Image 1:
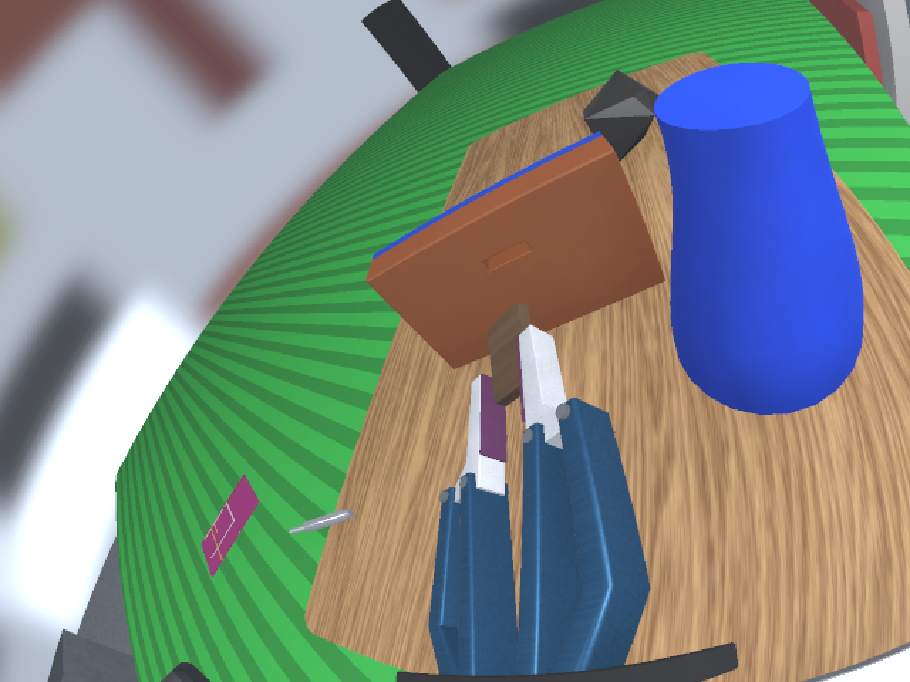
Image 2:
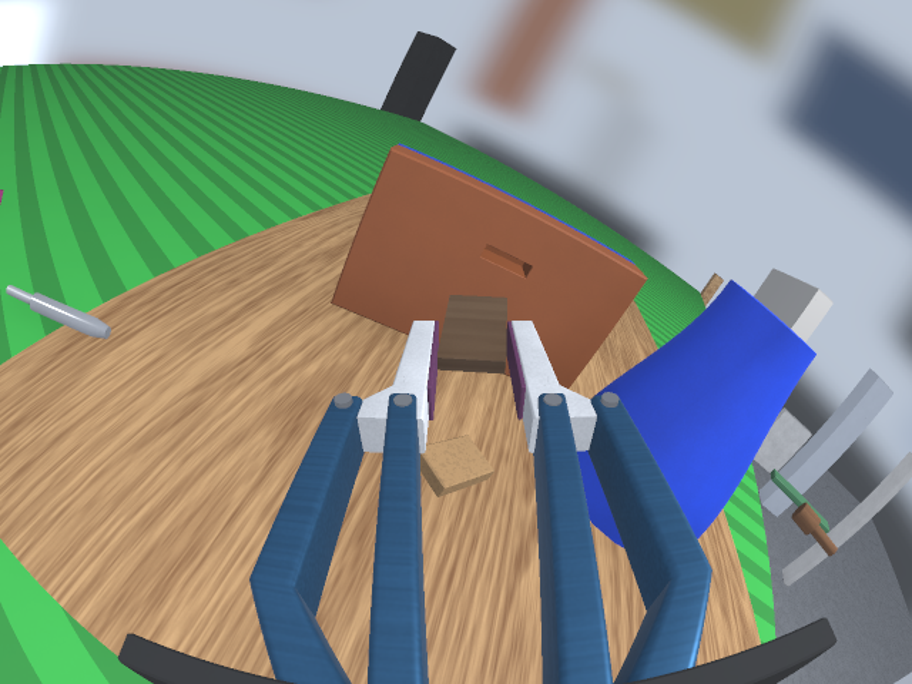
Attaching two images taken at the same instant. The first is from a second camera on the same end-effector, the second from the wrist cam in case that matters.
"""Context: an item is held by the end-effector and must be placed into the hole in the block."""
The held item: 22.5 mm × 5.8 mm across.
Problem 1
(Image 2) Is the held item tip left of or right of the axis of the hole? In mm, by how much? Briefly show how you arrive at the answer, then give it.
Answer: Tip at (478, 301), hole at (506, 261)
Gap along the axis ≈ 26.6 mm
Pushed straight in, it lands at (477, 276)
Its miss has a component of 31.2 px left
Scale that way ≈ 2.23 px/mm
Offset = 31.2 / 2.23 = 14.0 mm
Answer: Left, 14.0 mm

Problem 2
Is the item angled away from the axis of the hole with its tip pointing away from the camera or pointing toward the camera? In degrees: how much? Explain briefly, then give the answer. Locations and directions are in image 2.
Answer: Tip at (478, 301)
30 mm back along its center line: (472, 351)
If it were straight, that would be at (480, 341)
The difference has a component of 9.6 px away from the camera
At about 2.53 px/mm, that's 9.6 / 2.53 = 3.8 mm
Its tail end leans asin(3.8 / 30) = 7° that way, so its tip points toward the camera
Answer: Toward, 7°

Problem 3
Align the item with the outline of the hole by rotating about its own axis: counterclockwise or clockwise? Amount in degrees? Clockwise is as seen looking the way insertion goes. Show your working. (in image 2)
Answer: Across its tip, its midline runs from (450, 300) to (506, 303)
Matched to the hole, that would run from (452, 290) to (503, 313)
So it's rolled about 25° counterclockwise
Answer: Clockwise, 25°

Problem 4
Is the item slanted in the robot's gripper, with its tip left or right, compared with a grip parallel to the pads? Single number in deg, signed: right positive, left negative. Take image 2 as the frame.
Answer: +5

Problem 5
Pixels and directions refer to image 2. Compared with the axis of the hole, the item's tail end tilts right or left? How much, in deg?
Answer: Left, 6°

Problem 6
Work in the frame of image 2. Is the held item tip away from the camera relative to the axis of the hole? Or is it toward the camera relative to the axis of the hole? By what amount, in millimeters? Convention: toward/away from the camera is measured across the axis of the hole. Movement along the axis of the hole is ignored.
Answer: Away, 5.3 mm

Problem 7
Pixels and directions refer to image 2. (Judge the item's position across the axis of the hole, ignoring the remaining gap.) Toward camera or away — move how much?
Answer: 5.3 mm toward the camera.

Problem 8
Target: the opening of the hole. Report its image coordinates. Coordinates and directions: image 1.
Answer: (506, 256)

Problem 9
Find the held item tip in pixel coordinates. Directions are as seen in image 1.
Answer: (506, 318)

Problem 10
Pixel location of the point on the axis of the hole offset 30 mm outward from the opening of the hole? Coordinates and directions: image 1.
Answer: (510, 297)

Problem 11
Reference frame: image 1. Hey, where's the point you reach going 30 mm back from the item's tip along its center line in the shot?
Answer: (515, 376)

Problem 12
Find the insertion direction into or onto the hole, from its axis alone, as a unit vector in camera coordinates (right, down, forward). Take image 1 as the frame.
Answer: [0.02, -0.72, 0.69]

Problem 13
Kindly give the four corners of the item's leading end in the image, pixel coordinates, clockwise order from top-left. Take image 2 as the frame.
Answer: (449, 294), (507, 297), (506, 309), (450, 306)

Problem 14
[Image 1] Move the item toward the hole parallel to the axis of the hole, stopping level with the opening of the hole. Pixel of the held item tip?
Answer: (503, 281)
